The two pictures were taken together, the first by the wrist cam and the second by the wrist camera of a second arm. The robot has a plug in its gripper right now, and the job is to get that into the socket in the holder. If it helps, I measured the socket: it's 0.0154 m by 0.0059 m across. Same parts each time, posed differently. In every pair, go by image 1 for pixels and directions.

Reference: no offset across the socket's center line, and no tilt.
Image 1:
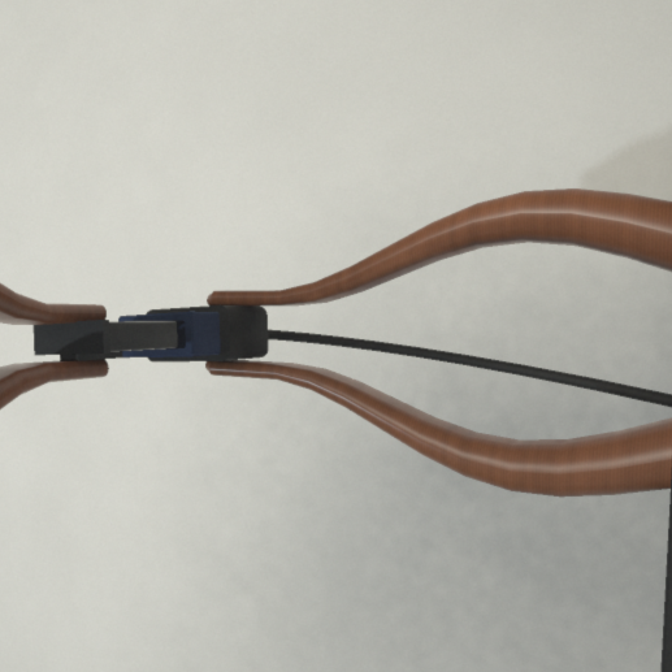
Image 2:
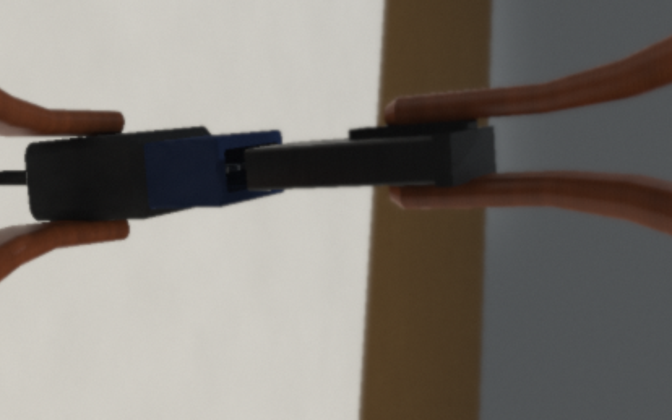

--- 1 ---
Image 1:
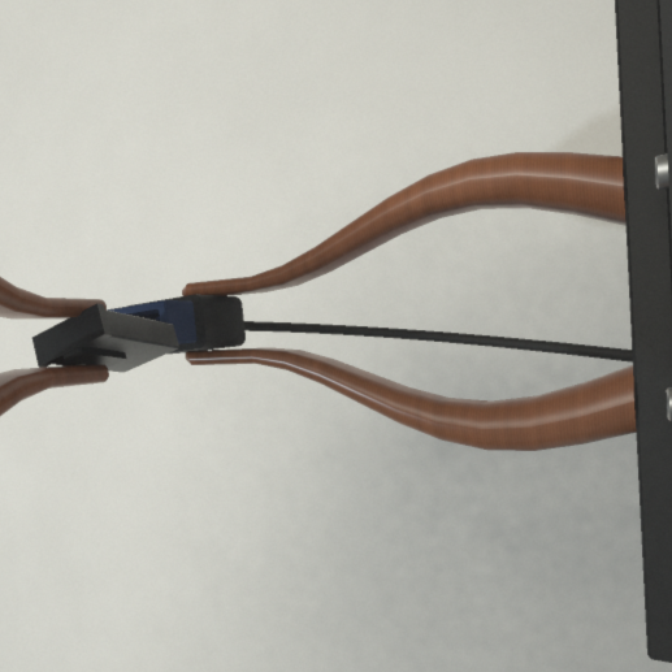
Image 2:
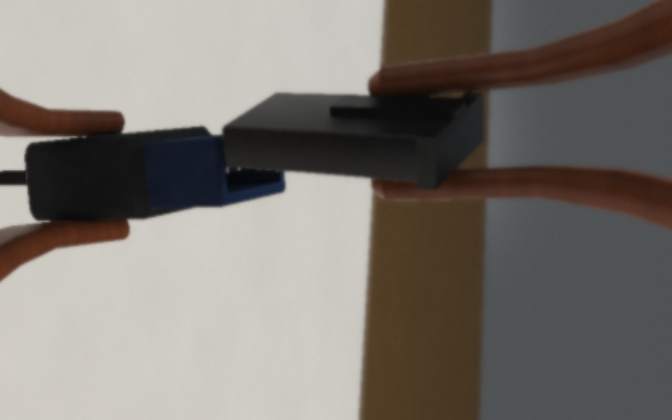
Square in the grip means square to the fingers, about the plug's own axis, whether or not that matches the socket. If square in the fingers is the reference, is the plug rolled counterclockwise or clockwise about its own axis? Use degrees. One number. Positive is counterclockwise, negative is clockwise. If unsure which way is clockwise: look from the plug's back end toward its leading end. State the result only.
20
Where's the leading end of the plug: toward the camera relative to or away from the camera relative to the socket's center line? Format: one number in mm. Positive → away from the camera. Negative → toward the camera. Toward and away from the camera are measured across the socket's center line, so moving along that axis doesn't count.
-6.4
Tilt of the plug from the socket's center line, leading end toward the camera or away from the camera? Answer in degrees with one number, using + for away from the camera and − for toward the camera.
-1
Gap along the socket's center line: 3.3 mm

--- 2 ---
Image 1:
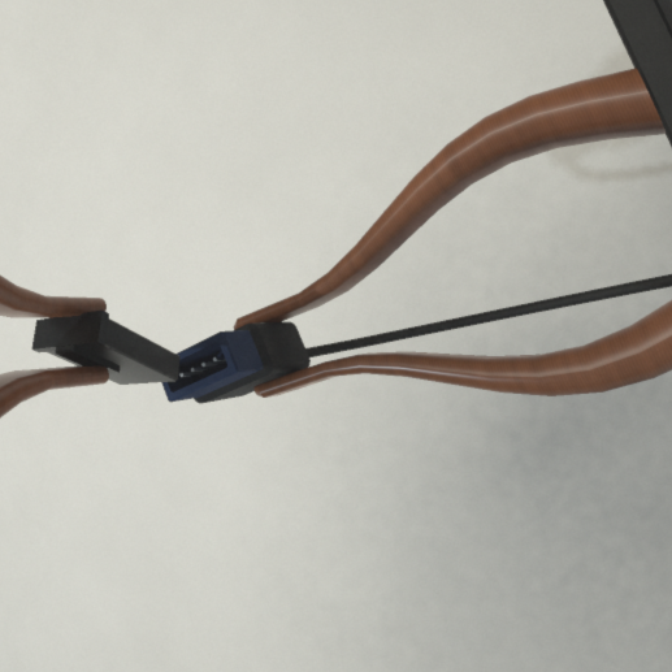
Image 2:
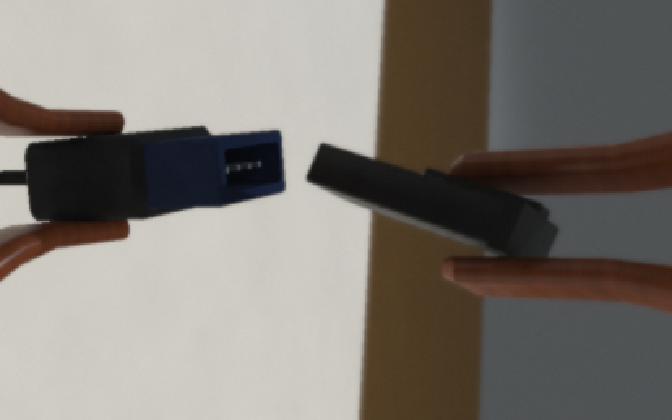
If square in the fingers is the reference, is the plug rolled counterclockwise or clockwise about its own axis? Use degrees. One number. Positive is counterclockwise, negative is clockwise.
4
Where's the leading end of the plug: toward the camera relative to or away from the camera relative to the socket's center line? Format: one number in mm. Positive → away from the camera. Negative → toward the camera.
4.9
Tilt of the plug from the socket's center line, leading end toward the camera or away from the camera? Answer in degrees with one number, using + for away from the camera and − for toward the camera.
0
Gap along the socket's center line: 9.6 mm

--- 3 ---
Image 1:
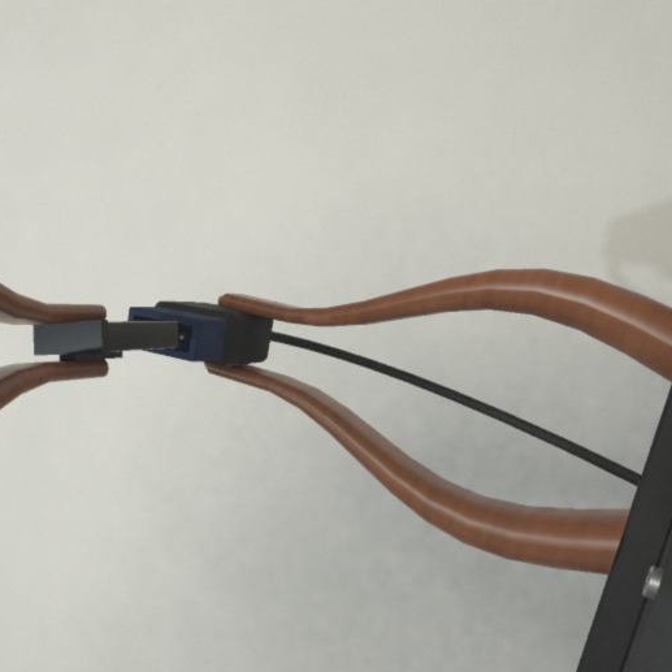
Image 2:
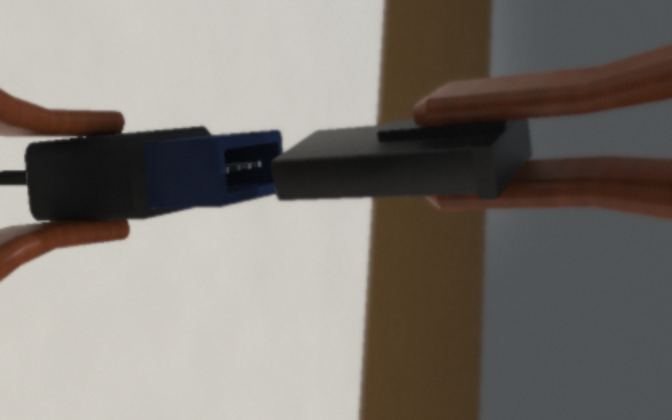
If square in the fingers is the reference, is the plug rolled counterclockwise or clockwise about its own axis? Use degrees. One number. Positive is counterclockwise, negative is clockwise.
0
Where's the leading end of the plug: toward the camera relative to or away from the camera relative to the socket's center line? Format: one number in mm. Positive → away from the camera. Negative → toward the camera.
-1.6
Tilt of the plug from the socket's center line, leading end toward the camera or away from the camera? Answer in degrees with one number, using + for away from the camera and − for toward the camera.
-1
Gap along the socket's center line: 7.2 mm

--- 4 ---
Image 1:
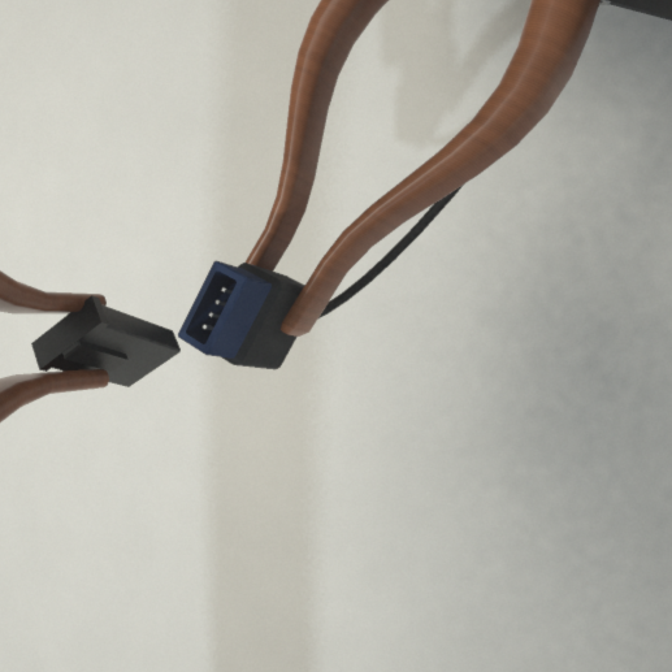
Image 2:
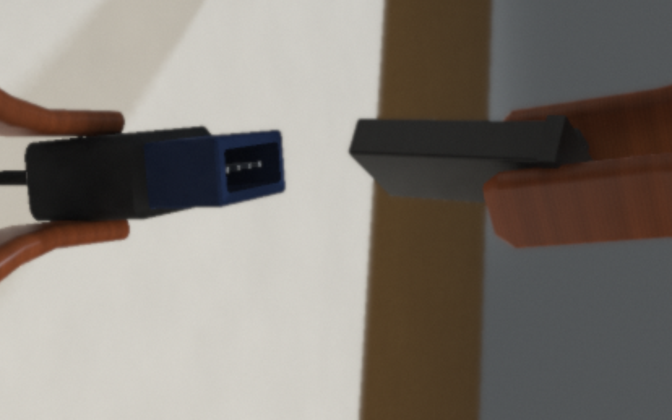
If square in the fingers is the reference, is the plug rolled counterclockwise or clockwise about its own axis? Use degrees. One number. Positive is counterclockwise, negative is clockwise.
31
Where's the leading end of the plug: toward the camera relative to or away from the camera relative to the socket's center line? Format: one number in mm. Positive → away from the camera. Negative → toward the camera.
5.4
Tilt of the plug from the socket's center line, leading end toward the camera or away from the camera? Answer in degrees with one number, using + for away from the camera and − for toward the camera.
-3
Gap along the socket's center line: 11.4 mm
